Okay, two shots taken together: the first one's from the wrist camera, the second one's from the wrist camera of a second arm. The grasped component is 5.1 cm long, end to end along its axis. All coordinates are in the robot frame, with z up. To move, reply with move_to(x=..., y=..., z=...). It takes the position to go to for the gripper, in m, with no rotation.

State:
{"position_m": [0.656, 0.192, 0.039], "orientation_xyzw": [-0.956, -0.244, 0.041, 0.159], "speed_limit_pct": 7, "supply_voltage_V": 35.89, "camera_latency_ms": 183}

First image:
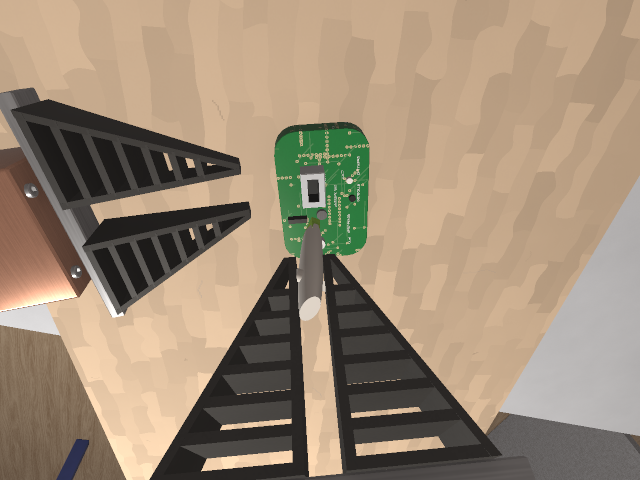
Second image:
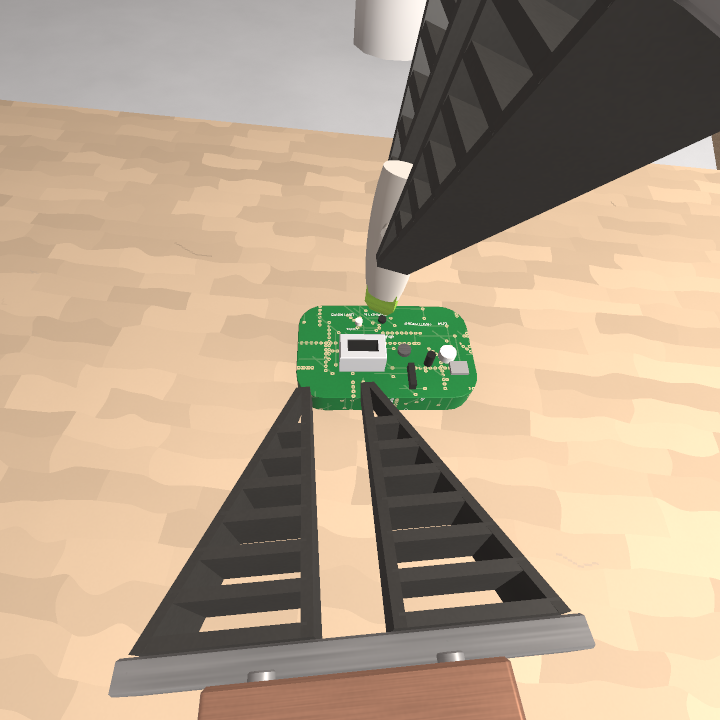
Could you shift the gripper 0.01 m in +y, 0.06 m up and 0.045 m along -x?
move_to(x=0.611, y=0.202, z=0.099)

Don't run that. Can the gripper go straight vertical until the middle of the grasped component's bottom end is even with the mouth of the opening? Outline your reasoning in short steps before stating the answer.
Now at [0.656, 0.192, 0.039]
Move by [0.000, 0.000, -0.024]
x: 0.656 + 0.000 = 0.656
y: 0.192 + 0.000 = 0.192
z: 0.039 - 0.024 = 0.015
=> move_to(x=0.656, y=0.192, z=0.015)
